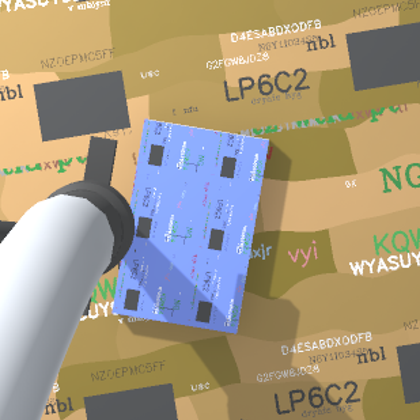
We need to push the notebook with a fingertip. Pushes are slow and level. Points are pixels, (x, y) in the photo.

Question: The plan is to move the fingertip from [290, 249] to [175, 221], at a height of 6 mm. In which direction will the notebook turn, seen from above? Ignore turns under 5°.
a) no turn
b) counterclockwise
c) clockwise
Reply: a

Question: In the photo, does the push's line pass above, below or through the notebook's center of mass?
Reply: Through it

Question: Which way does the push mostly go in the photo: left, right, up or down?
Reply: left
